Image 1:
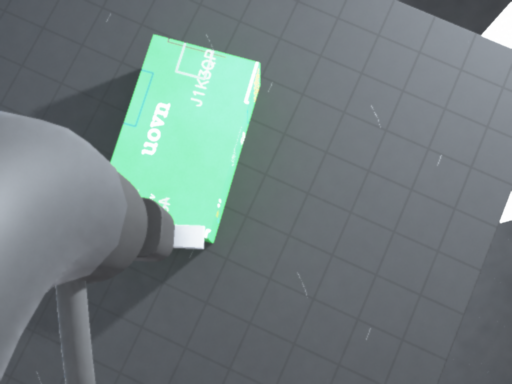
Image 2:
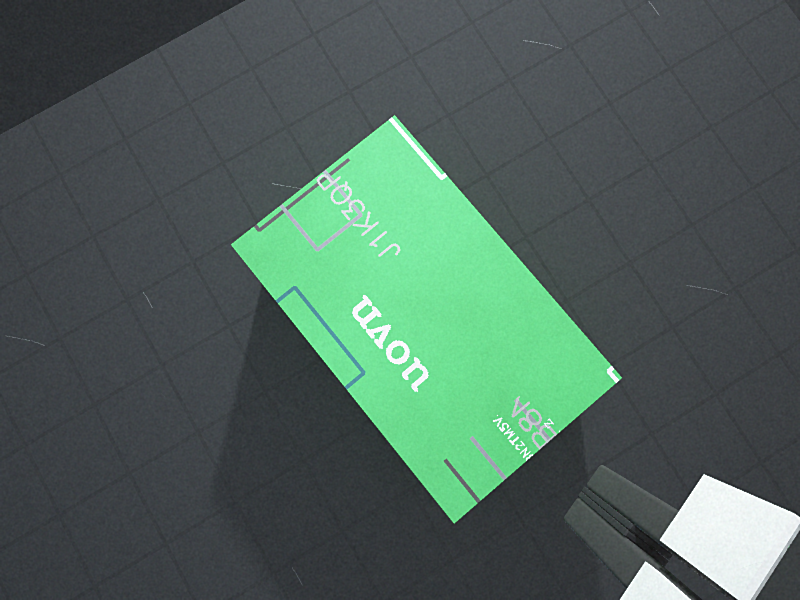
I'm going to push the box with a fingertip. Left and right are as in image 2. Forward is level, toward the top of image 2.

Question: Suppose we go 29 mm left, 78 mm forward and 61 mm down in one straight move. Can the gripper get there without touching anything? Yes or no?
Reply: No
